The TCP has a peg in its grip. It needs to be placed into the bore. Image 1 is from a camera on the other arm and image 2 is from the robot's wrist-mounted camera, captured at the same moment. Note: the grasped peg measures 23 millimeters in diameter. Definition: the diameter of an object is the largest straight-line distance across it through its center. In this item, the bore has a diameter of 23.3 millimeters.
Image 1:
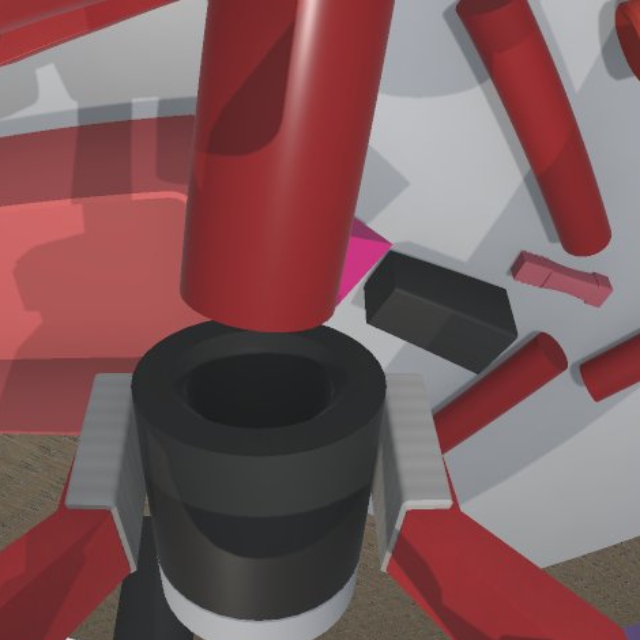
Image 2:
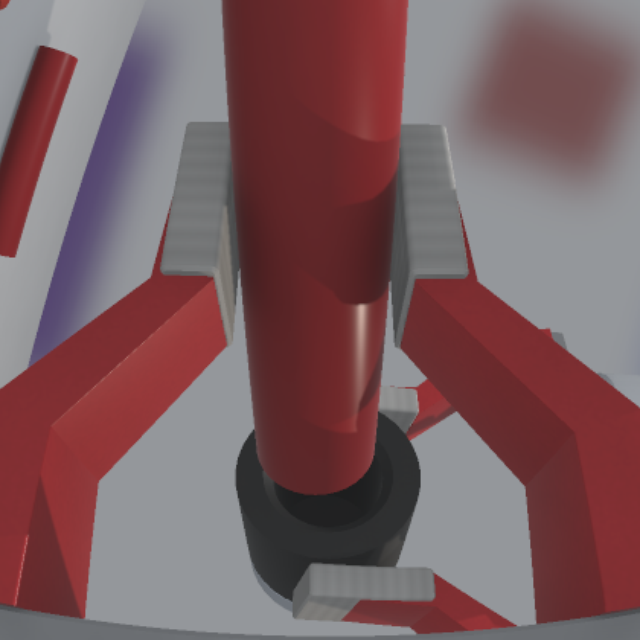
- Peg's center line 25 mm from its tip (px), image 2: (315, 359)
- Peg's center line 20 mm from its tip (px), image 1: (277, 161)
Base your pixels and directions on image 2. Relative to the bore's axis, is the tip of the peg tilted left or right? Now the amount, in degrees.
1 degree right
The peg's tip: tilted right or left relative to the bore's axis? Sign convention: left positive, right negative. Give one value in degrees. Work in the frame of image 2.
-1
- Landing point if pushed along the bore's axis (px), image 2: (315, 474)
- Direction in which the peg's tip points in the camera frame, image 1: [-0.13, 0.81, 0.57]
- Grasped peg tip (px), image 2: (315, 446)
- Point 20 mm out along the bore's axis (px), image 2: (330, 425)
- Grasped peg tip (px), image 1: (257, 294)
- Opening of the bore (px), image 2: (328, 473)
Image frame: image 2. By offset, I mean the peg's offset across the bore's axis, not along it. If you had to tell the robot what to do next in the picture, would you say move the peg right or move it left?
I'd say move it right.
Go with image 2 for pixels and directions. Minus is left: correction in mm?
3 mm
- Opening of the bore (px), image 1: (258, 373)
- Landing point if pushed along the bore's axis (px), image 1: (257, 364)
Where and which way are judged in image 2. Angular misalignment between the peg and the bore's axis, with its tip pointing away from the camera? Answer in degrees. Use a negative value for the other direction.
-7
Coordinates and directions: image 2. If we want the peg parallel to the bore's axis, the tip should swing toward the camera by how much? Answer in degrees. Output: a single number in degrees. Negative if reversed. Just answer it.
-7
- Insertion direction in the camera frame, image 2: [-0.01, 0.78, 0.63]
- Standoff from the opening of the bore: 0.012 m
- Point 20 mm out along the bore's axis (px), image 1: (258, 250)
